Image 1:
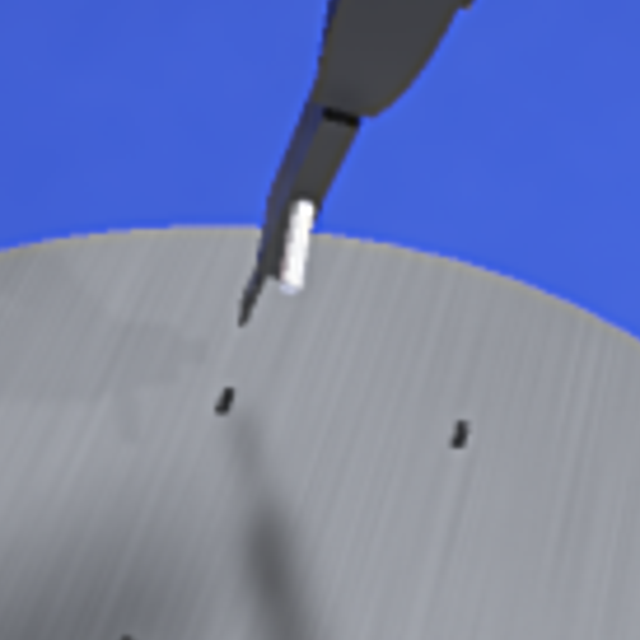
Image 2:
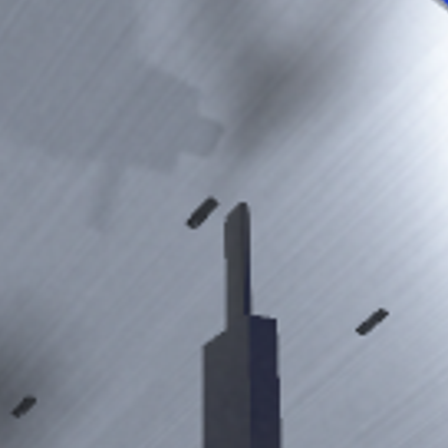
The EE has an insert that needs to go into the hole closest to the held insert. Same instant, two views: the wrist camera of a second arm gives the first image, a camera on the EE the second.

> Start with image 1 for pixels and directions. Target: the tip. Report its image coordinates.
(242, 313)

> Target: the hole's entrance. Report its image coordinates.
(225, 400)

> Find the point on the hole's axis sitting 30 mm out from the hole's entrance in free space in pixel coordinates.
(231, 149)

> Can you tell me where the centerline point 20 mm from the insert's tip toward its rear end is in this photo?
(292, 202)

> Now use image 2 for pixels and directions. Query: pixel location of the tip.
(236, 209)

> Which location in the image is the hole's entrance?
(202, 213)

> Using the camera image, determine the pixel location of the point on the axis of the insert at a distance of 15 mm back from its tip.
(238, 340)

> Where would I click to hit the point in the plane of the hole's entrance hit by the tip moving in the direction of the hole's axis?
(239, 172)

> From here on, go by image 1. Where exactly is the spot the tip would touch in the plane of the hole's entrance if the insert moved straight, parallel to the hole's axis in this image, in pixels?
(241, 363)

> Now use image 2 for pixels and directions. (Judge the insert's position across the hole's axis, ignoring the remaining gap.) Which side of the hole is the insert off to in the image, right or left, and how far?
Right, 3.8 mm

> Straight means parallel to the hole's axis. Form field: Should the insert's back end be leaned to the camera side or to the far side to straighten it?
The back end should be leaned 25° to the camera side.

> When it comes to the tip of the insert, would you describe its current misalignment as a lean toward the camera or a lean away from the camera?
Toward

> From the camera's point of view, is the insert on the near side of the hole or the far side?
The near side.

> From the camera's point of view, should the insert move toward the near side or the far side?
Toward the far side.
